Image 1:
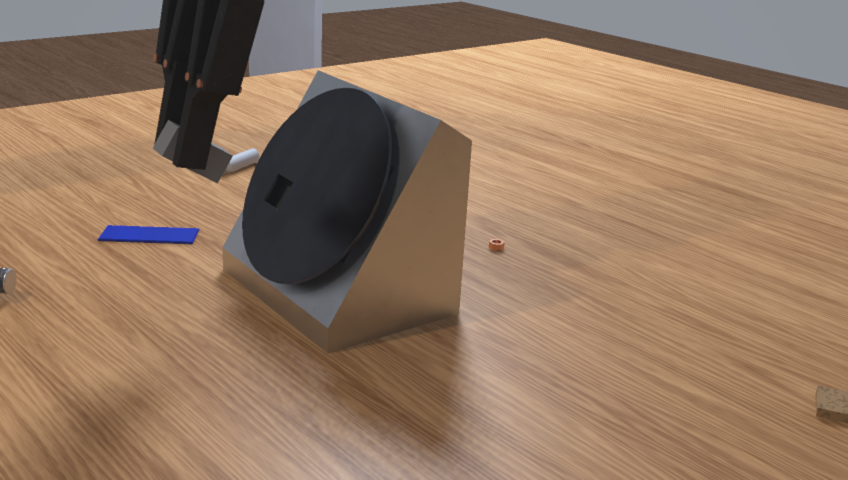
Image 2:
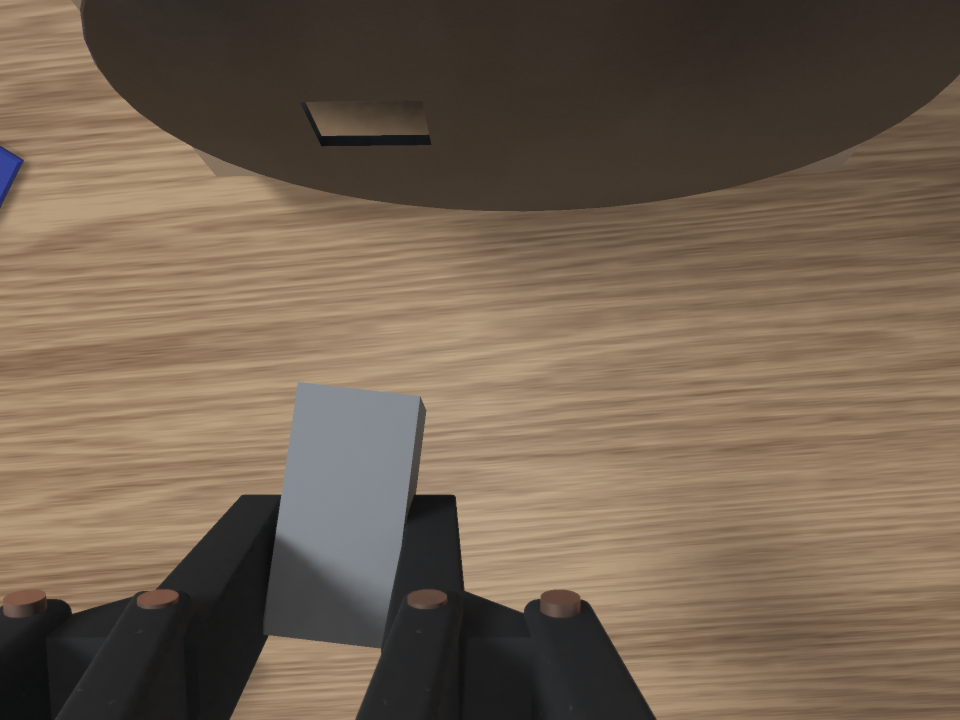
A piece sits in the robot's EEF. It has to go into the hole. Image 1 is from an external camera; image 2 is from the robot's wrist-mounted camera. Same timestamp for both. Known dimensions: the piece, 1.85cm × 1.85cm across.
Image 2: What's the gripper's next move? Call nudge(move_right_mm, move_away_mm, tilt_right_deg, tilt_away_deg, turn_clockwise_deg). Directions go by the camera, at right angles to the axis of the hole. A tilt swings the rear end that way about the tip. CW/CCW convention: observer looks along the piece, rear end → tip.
nudge(-0.2, -1.7, 7, -1, -2)
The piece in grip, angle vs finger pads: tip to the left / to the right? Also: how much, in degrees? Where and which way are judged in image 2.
7 deg right
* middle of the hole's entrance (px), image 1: [278, 191]
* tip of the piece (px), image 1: [219, 165]
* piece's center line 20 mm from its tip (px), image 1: [190, 150]
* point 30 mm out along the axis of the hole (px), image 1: [240, 172]
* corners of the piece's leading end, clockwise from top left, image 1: [222, 148], [233, 155], [217, 183], [207, 175]
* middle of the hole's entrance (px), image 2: [368, 124]
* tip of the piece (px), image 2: [365, 396]
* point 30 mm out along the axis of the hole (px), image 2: [365, 304]
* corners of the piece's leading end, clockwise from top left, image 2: [297, 381], [420, 396], [426, 410], [316, 397]
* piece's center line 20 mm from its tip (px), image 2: [348, 524]
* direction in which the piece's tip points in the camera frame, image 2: [0.11, -0.98, 0.16]
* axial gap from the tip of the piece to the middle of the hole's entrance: 44.5 mm
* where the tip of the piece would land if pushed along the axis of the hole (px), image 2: [370, 128]
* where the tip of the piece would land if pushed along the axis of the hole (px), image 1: [277, 193]
